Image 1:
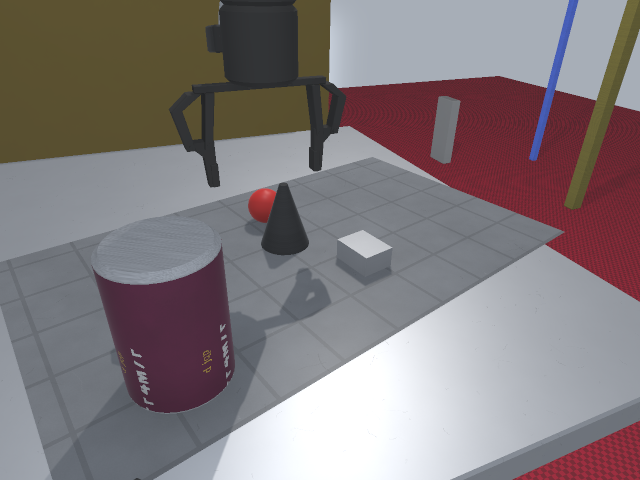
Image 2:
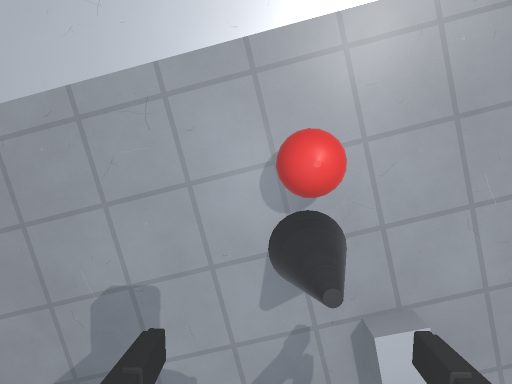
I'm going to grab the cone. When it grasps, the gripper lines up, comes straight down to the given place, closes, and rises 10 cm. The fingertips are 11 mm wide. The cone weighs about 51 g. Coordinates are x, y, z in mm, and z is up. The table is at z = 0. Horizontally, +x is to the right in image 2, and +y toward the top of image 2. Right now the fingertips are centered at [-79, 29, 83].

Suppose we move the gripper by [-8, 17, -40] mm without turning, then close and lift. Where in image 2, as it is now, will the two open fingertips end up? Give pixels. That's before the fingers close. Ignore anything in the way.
[174, 263] and [355, 264]

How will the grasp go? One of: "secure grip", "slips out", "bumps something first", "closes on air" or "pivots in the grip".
secure grip
